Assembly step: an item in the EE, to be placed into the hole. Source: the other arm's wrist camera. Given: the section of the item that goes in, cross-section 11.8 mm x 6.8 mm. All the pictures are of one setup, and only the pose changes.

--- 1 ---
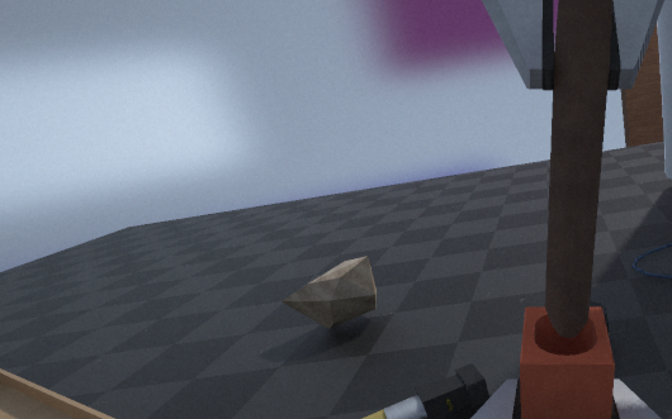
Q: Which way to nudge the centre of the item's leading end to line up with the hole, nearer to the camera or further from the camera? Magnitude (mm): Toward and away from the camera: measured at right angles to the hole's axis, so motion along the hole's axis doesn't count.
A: Further, 1.3 mm

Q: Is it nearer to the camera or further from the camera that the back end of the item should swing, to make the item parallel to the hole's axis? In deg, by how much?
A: 0 degrees
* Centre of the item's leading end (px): (565, 329)
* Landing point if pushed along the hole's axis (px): (565, 335)

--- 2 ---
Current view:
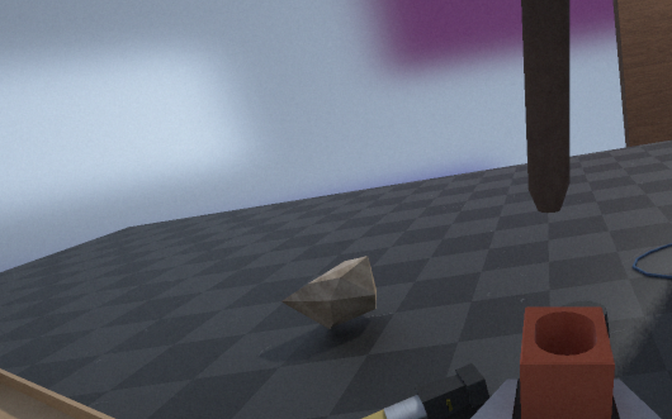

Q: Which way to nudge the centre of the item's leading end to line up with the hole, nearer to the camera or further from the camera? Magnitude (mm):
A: Further, 4.1 mm

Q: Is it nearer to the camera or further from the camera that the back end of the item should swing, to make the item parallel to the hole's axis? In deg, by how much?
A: 0 degrees
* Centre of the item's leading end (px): (550, 207)
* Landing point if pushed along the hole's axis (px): (549, 341)

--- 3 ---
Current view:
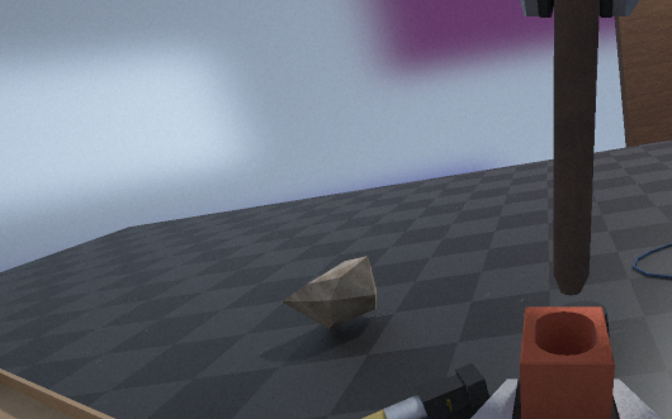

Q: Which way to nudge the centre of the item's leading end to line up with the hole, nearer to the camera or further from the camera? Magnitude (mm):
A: Further, 2.8 mm

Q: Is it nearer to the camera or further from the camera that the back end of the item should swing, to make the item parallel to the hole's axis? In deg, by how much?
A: 0 degrees
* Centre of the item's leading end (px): (570, 287)
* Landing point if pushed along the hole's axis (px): (569, 338)

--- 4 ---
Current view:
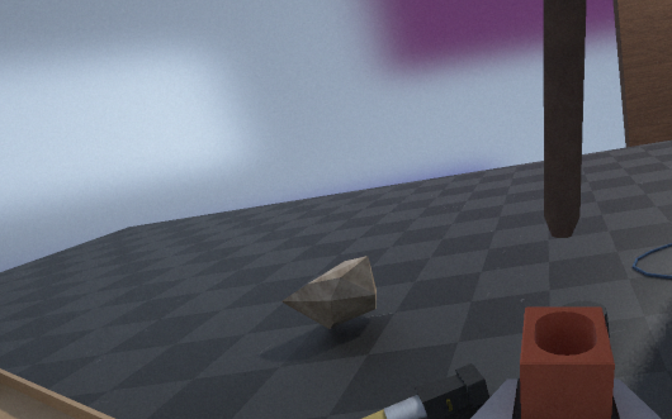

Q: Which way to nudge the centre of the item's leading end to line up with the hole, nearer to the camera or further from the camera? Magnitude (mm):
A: Nearer, 1.4 mm

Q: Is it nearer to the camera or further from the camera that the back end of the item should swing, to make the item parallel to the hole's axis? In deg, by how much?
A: 0 degrees
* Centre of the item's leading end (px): (561, 232)
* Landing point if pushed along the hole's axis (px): (560, 328)

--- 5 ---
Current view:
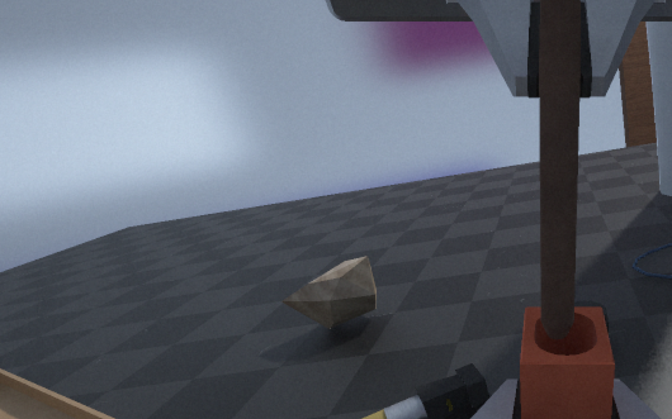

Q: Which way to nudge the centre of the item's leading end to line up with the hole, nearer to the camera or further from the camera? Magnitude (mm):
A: Nearer, 0.1 mm

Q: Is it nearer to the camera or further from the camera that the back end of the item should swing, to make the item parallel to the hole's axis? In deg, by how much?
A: 0 degrees
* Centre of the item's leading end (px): (557, 330)
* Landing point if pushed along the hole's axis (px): (557, 331)

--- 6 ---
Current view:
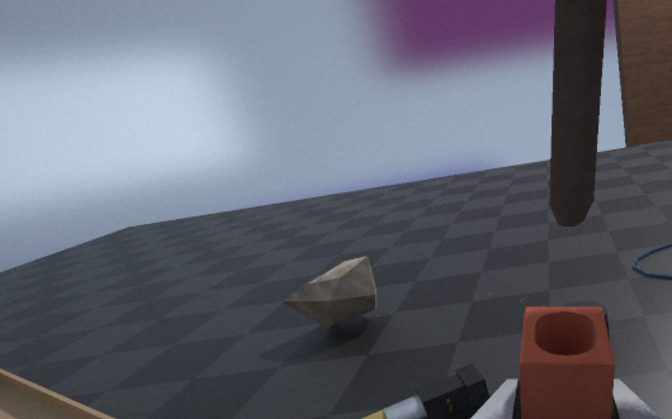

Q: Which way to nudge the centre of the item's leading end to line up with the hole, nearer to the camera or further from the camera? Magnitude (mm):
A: Nearer, 4.0 mm

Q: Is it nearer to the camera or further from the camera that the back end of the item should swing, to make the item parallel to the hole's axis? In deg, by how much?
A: Nearer, 1 degree
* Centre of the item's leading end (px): (570, 221)
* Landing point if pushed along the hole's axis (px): (568, 322)

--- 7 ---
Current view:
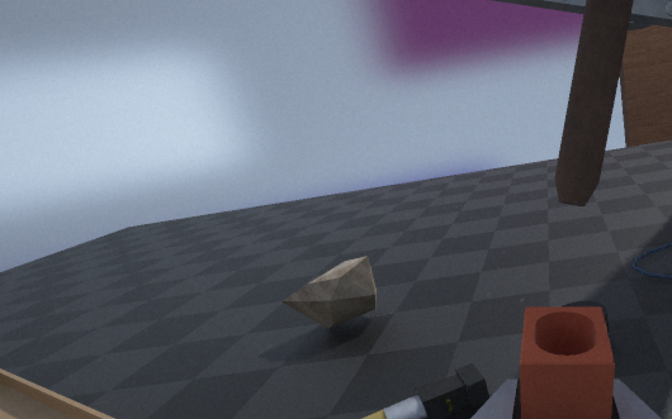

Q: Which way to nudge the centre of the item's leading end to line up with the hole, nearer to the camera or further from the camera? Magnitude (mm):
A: Further, 6.3 mm

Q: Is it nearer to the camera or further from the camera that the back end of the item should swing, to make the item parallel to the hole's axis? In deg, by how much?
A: Nearer, 18 degrees
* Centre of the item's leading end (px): (571, 204)
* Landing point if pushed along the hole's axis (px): (568, 348)

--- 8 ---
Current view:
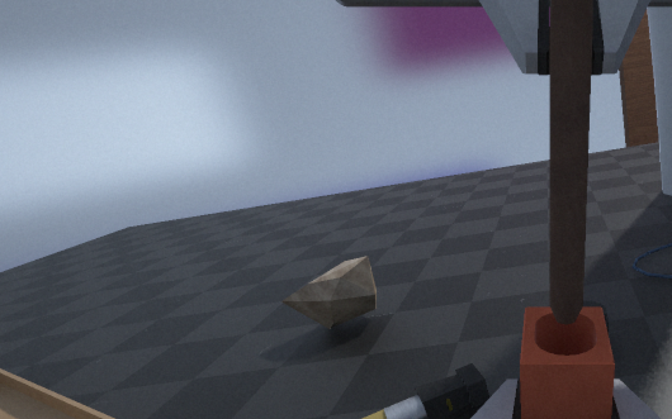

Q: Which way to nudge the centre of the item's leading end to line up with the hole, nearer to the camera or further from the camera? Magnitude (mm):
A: 0.0 mm

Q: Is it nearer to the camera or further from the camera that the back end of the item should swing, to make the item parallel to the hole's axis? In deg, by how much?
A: 0 degrees
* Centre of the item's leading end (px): (565, 316)
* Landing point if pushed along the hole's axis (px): (565, 331)
